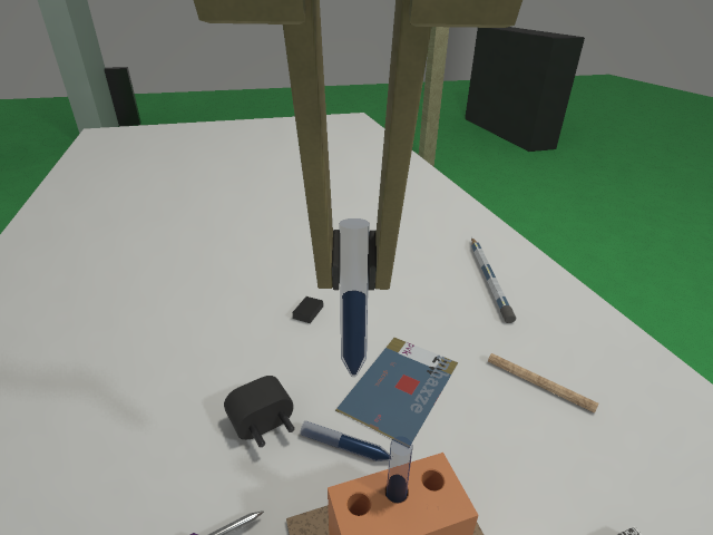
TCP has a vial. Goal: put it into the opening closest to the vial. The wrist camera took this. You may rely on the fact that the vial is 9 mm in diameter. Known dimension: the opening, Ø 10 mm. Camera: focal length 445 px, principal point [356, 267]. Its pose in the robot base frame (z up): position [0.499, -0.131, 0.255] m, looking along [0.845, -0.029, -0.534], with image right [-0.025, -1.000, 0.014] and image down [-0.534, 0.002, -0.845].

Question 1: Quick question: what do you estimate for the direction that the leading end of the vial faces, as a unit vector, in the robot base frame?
[-0.10, 0.00, -0.99]
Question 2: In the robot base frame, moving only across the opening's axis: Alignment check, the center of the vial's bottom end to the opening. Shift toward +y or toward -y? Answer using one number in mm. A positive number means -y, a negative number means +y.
2.8
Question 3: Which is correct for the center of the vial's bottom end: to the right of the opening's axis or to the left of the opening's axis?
left
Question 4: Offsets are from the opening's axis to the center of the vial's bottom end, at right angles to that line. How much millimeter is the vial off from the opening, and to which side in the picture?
3.1 mm to the left
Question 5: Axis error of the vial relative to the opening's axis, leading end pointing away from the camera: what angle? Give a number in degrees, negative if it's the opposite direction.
-5.8
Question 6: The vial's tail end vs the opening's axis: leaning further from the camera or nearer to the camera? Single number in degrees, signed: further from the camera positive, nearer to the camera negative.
5.8
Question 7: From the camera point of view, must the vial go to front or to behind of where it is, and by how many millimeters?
To front, 6.2 mm
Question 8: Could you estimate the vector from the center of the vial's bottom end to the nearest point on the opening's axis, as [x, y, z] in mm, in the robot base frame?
[-6.3, -2.8, 0.0]
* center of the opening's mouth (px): [358, 503]
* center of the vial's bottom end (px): [353, 375]
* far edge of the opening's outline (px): [358, 492]
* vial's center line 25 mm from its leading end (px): [353, 316]
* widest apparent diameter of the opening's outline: 23 px
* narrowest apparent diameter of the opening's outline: 23 px
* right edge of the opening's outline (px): [370, 503]
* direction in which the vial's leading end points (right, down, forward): [-0.01, 0.90, 0.45]
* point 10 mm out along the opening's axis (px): [359, 490]
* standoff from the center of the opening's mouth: 70.9 mm
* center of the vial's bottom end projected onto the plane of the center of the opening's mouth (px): [352, 489]
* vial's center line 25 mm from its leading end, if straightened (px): [354, 320]
